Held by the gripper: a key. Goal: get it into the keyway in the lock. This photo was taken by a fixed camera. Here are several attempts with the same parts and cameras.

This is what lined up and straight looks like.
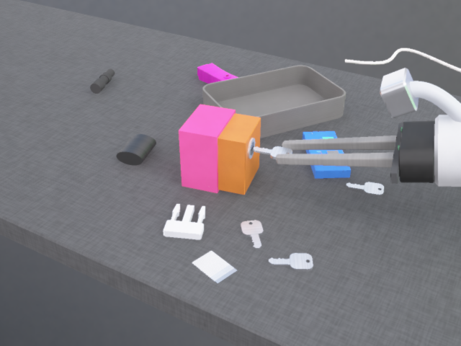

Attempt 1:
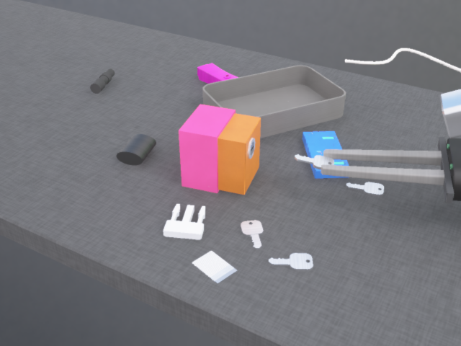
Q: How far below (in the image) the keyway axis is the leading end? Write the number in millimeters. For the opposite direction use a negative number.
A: 1

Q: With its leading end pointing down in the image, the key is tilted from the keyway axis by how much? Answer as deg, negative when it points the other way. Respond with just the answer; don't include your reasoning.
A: -3
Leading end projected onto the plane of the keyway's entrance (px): (251, 149)
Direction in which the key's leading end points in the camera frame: [-0.97, -0.22, 0.11]
